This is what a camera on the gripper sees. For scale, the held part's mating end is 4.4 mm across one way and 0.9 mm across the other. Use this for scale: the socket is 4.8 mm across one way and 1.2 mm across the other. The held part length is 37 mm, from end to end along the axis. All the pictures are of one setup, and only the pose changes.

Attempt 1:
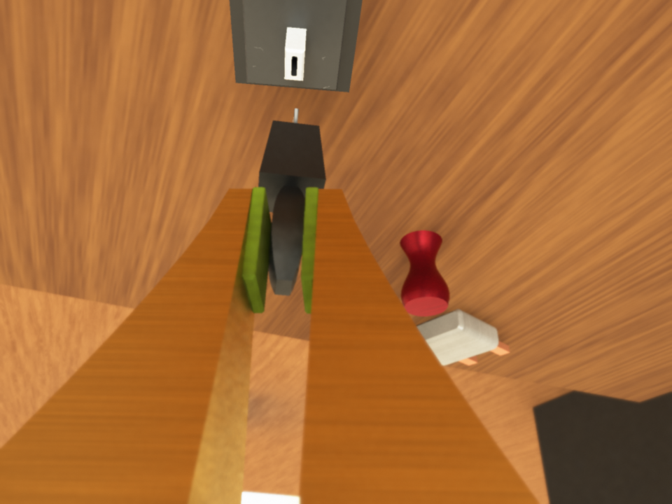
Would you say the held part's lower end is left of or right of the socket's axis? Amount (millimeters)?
right, 1 mm
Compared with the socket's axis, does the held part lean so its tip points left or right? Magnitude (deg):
0°
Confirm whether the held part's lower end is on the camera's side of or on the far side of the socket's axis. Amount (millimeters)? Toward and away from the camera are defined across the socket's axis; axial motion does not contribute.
far side, 5 mm
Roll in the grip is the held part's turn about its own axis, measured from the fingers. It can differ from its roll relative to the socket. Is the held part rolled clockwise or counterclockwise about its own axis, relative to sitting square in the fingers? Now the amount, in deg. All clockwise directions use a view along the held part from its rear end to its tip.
clockwise, 9°
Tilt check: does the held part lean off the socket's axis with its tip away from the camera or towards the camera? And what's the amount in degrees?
towards, 3°
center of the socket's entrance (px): (294, 66)

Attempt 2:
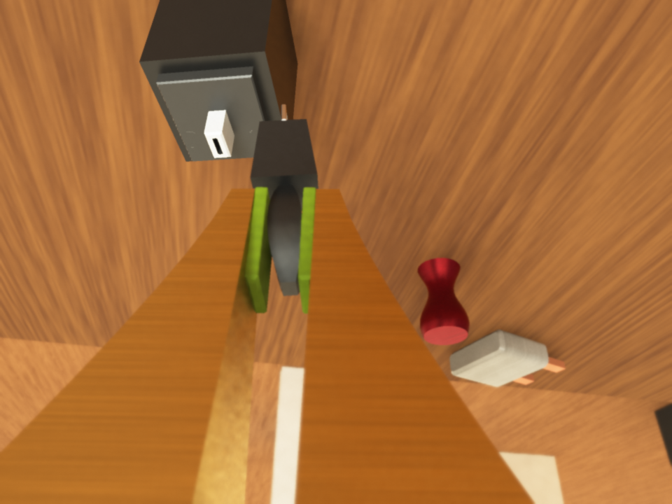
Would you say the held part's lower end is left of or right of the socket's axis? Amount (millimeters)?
right, 12 mm
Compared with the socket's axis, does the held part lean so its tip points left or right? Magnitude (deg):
left, 6°
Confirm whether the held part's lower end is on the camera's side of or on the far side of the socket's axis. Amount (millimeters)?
camera's side, 13 mm
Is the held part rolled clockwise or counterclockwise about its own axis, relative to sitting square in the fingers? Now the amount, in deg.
0°
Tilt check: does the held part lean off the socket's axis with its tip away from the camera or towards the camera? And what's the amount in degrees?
towards, 6°
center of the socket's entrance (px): (217, 146)

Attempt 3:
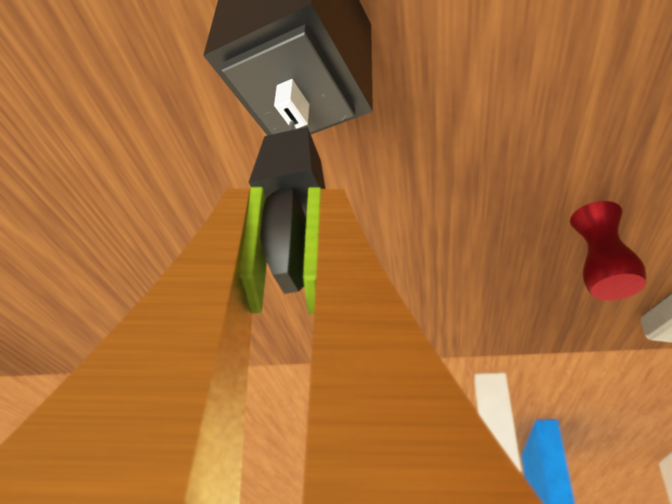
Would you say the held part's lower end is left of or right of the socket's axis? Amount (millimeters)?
right, 1 mm
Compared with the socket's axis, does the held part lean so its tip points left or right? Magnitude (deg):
left, 2°
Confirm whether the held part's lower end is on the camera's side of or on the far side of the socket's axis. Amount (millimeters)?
camera's side, 1 mm
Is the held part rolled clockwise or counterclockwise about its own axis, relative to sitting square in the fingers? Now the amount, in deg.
counterclockwise, 15°
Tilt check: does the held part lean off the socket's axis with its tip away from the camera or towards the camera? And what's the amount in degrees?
away, 2°
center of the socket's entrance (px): (291, 116)

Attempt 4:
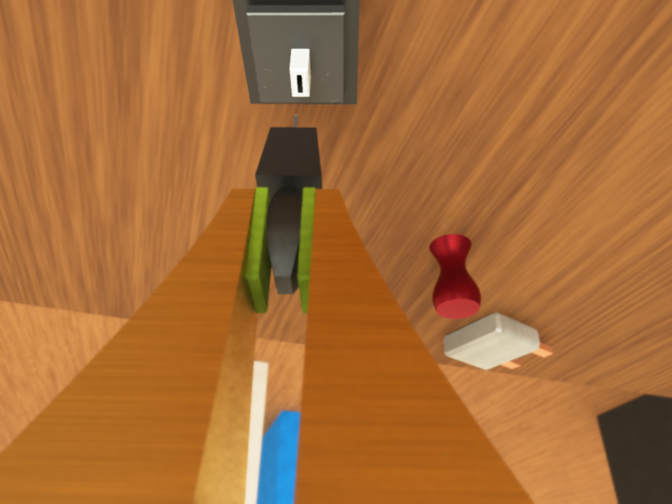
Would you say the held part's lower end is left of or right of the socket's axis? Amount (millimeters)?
0 mm
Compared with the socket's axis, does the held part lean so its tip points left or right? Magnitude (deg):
0°
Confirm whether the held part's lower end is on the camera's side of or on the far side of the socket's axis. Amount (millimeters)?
0 mm
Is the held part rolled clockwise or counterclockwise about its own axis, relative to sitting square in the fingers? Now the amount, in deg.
0°
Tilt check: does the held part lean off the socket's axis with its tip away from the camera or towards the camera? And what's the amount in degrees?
0°
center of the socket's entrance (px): (299, 84)

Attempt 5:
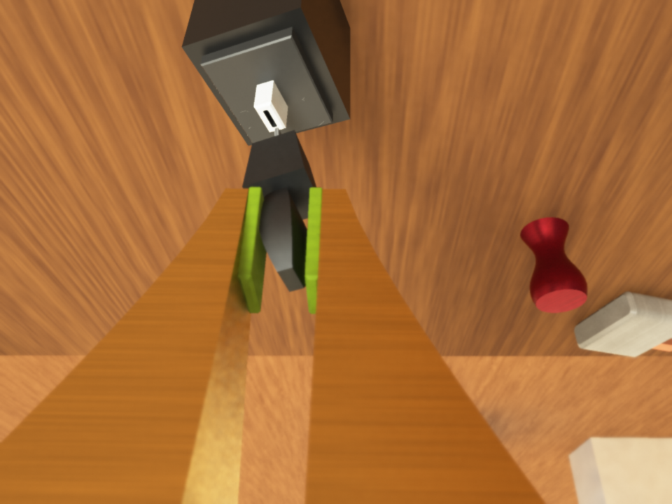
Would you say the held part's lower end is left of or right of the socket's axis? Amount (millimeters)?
right, 2 mm
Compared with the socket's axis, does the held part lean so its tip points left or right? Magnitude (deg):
left, 6°
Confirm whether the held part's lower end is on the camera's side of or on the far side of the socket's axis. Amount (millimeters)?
far side, 1 mm
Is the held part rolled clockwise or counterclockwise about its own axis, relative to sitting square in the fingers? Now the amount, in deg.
counterclockwise, 16°
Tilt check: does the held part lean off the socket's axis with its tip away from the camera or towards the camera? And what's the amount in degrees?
away, 8°
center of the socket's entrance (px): (270, 118)

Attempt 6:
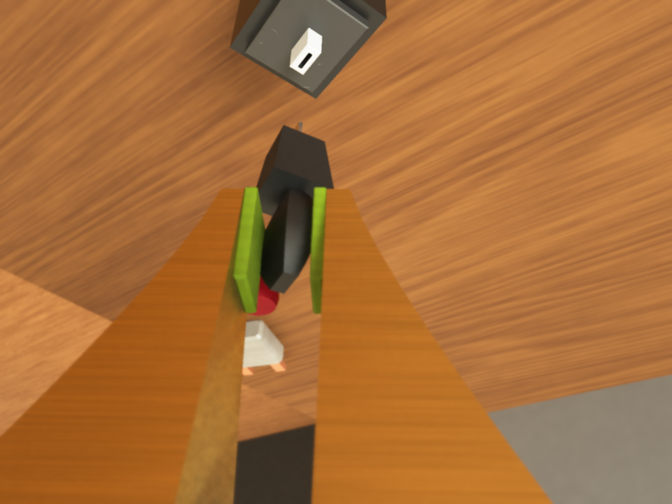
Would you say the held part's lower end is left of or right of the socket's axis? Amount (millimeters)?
left, 1 mm
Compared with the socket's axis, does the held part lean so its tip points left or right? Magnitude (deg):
0°
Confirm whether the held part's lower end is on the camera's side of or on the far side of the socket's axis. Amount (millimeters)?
camera's side, 1 mm
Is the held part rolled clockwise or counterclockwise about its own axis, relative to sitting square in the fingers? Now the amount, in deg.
clockwise, 28°
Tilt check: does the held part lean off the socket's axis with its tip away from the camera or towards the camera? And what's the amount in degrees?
away, 1°
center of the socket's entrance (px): (305, 60)

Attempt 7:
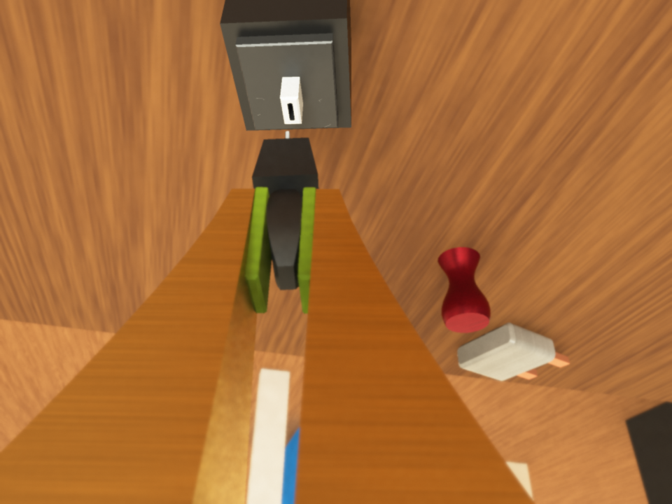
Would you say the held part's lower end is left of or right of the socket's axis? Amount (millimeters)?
0 mm
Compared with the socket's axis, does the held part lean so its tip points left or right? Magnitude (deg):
left, 3°
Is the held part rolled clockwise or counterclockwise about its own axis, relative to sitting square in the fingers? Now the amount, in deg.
0°
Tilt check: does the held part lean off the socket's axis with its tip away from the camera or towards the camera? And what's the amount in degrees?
away, 10°
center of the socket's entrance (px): (291, 112)
